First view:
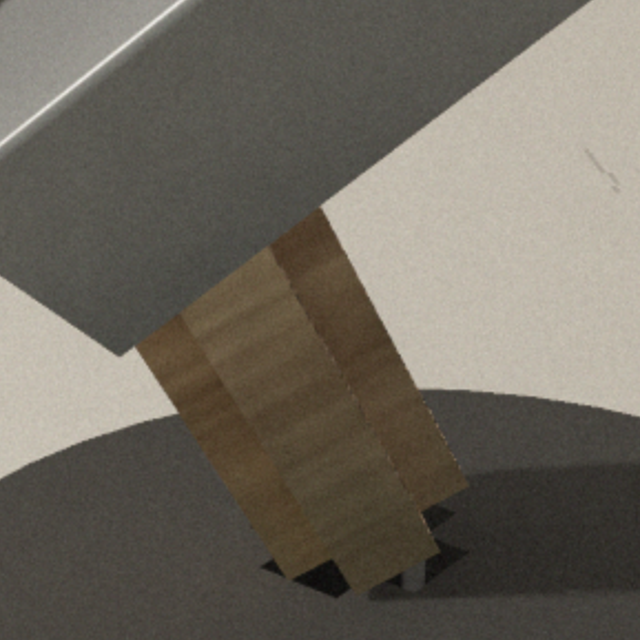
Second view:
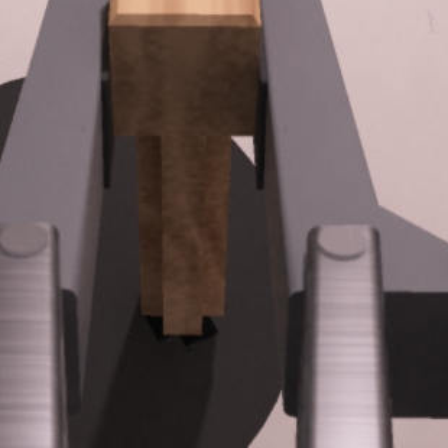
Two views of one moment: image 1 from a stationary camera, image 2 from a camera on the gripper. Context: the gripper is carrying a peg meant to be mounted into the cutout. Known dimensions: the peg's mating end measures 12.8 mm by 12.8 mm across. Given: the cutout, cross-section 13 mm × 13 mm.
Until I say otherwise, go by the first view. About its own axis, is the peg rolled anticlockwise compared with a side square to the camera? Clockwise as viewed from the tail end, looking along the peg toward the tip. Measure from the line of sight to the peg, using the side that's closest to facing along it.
No

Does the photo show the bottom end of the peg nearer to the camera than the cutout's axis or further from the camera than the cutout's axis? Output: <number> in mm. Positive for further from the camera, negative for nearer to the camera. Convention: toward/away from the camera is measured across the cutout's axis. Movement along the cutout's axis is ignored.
-1

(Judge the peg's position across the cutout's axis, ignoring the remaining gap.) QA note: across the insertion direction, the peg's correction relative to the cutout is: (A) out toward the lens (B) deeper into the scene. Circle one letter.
B

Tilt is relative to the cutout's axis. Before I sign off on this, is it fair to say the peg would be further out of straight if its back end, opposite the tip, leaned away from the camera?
No

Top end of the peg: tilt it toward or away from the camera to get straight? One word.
away

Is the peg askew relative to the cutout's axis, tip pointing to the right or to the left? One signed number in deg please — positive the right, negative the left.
18

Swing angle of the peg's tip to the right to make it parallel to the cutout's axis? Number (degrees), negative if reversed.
-18
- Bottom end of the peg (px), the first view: x=362, y=499
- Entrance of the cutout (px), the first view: x=359, y=539
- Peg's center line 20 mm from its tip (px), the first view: x=255, y=318
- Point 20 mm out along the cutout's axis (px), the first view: x=360, y=258
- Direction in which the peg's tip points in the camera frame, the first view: [0.27, 0.46, 0.85]
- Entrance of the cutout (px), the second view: x=183, y=305
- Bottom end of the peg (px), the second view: x=182, y=299
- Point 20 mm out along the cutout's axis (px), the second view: x=224, y=287
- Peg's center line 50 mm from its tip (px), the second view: x=184, y=78
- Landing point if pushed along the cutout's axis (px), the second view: x=175, y=303
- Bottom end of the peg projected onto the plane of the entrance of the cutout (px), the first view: x=361, y=550
